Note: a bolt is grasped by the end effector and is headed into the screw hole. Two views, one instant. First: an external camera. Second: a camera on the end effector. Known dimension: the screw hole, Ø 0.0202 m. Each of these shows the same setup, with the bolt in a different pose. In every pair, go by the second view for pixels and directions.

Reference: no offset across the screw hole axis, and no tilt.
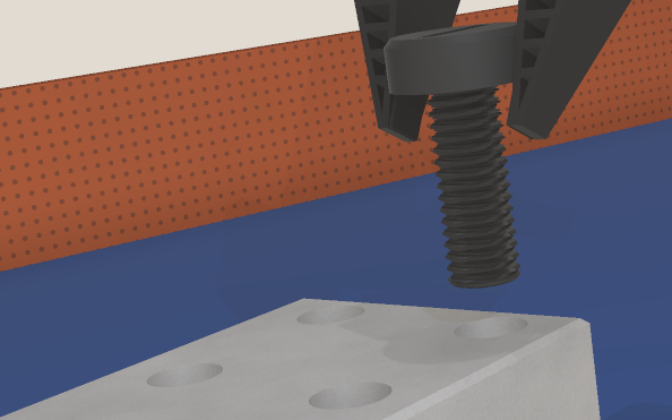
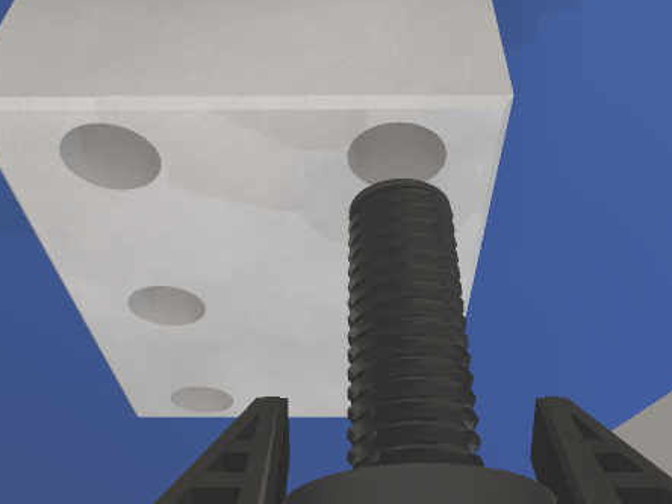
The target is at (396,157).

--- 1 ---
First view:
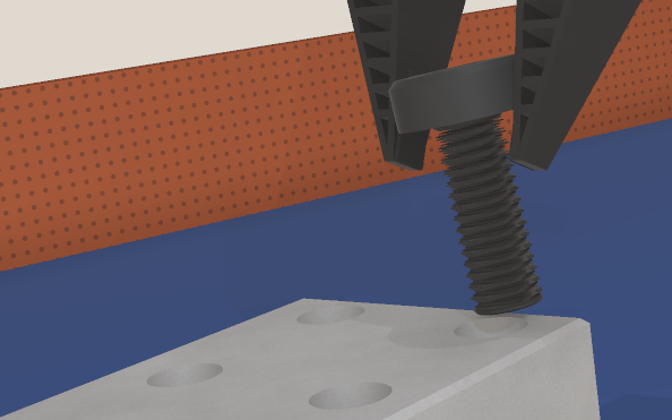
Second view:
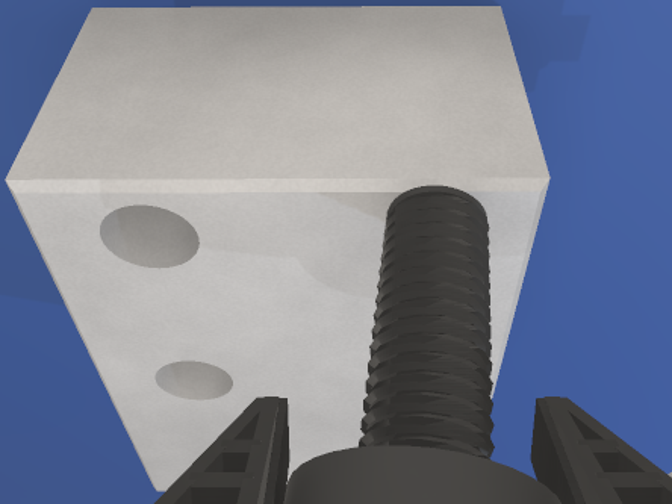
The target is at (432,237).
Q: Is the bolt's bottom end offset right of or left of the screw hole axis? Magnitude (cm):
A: Right, 0.12 cm
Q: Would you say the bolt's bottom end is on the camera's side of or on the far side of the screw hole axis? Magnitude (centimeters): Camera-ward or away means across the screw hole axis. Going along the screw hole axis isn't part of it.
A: Camera's side, 0.97 cm
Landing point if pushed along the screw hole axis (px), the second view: (435,205)
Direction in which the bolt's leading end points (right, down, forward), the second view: [0.12, -0.68, 0.73]

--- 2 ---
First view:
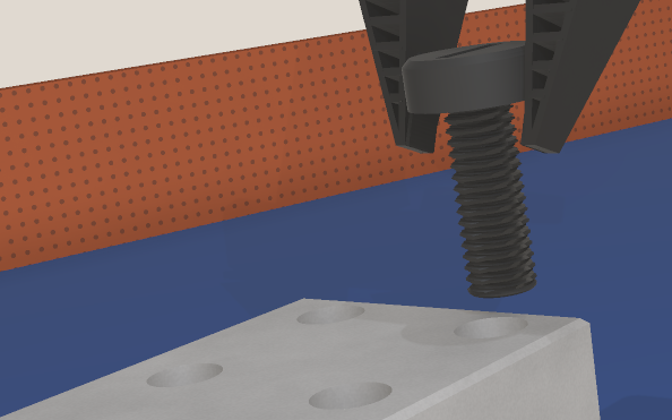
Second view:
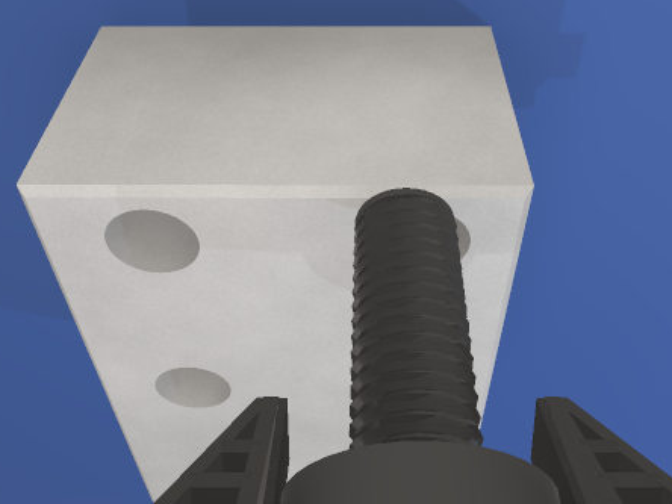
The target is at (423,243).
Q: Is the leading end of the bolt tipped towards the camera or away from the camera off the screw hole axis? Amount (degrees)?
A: Towards, 1°
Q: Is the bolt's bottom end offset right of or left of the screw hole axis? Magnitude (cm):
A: Left, 0.34 cm
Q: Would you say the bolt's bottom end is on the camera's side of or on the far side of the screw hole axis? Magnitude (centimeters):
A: Camera's side, 1.45 cm
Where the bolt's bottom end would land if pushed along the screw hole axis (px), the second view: (403,196)
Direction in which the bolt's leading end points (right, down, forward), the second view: [0.02, -0.66, 0.75]

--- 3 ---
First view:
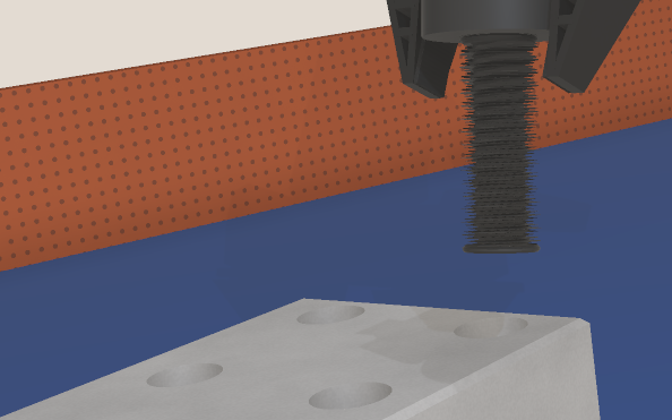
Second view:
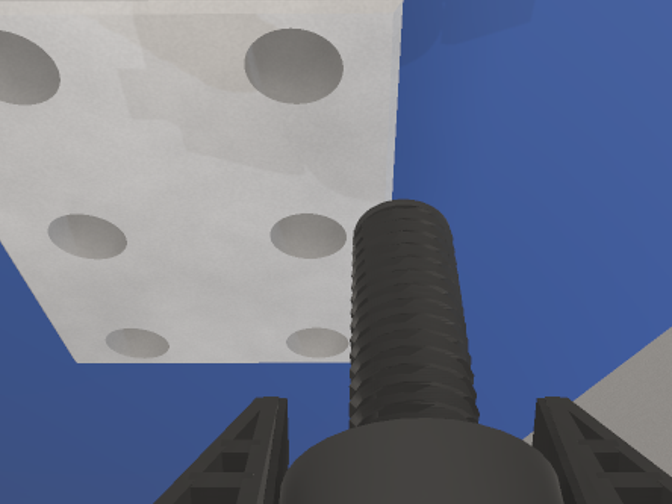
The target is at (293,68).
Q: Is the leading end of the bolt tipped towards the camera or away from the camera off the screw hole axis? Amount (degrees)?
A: Away, 11°
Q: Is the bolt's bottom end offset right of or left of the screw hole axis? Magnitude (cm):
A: Right, 2.20 cm
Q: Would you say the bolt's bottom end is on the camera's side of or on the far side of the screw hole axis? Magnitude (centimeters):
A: Far side, 2.01 cm
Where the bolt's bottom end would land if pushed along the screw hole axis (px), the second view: (396,137)
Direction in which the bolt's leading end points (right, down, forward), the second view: [0.01, -0.58, 0.82]

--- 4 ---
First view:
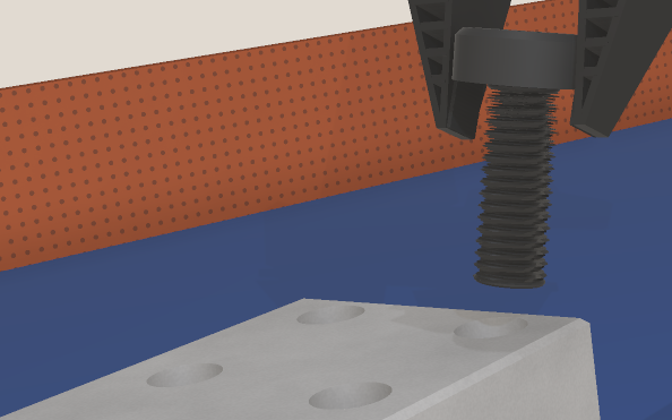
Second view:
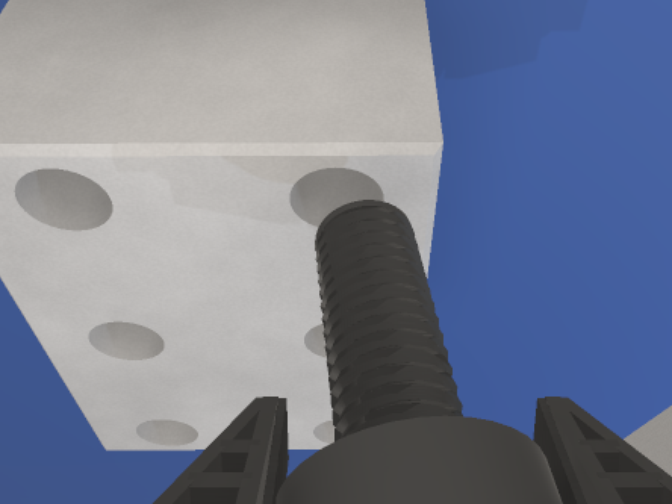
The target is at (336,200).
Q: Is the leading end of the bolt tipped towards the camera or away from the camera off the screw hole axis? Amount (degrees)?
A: Away, 9°
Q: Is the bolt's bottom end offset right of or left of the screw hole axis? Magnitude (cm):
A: Right, 0.55 cm
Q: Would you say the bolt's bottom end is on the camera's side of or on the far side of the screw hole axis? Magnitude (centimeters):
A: Camera's side, 0.33 cm
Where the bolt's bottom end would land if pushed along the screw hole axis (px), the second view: (362,190)
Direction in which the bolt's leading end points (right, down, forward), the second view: [-0.12, -0.57, 0.81]
